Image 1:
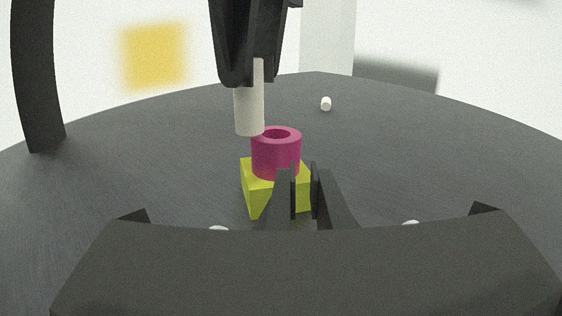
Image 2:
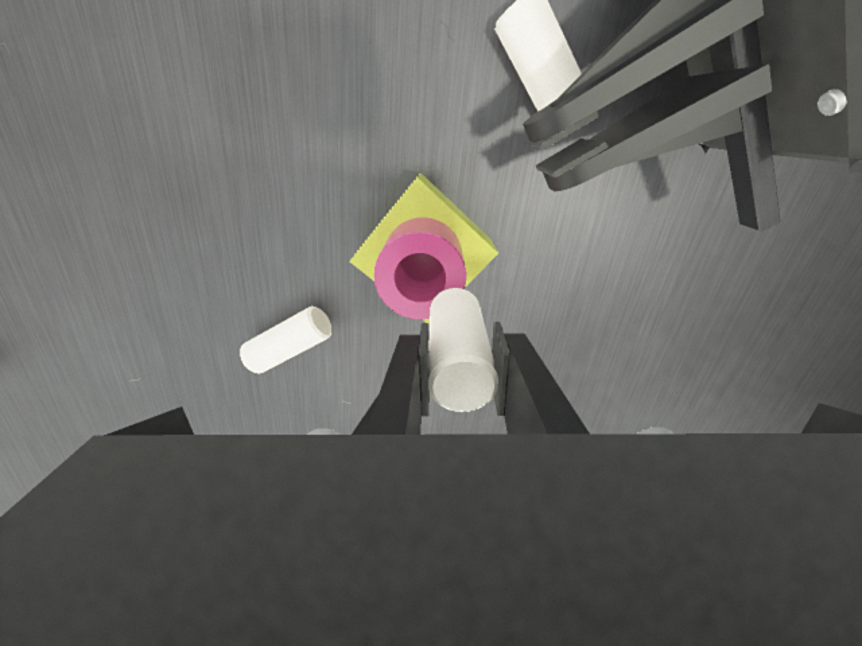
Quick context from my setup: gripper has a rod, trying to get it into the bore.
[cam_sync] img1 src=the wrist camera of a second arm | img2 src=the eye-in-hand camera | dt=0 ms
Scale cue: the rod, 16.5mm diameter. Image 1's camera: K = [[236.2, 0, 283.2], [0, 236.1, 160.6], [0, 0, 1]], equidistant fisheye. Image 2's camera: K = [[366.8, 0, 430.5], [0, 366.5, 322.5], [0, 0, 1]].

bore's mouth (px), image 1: (276, 133)
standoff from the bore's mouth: 1.8 mm
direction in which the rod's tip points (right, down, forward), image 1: [-0.01, 0.89, 0.46]
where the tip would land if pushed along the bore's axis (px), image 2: (454, 307)
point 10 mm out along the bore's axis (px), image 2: (418, 289)

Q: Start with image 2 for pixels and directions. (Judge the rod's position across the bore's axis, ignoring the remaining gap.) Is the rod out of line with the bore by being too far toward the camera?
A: No
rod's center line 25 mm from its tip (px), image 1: (248, 89)
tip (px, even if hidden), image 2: (454, 309)
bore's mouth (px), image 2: (420, 278)
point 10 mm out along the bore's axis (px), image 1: (276, 117)
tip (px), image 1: (250, 132)
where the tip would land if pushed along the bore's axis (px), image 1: (250, 135)
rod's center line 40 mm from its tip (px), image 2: (463, 382)

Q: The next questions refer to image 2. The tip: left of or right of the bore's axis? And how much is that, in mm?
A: right, 11.7 mm

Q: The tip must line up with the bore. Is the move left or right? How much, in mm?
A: left, 11.7 mm

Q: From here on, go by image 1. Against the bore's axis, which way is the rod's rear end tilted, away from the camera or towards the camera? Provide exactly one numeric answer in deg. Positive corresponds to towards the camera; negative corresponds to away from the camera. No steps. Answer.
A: 0
